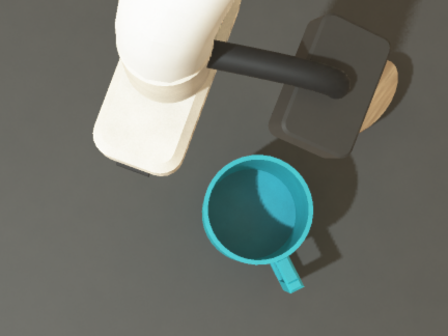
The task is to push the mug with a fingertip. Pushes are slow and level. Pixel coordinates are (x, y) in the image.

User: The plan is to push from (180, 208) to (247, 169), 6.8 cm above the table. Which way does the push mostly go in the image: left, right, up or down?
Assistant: right

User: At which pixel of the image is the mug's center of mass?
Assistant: (256, 218)

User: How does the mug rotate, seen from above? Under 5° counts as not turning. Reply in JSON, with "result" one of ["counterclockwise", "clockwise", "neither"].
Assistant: {"result": "clockwise"}
